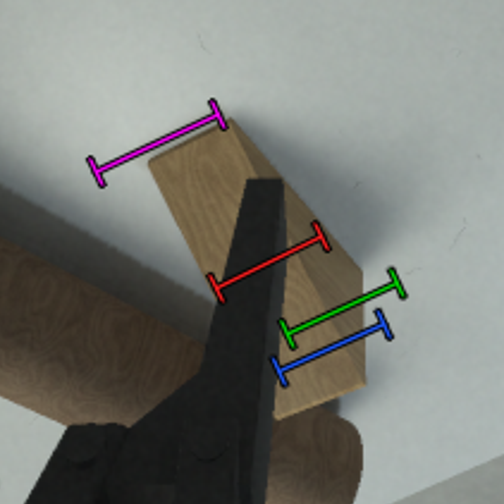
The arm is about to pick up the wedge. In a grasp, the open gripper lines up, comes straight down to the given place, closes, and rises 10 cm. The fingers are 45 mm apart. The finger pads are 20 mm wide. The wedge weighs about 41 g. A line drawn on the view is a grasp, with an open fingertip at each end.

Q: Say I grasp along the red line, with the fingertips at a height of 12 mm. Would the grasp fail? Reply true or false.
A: false
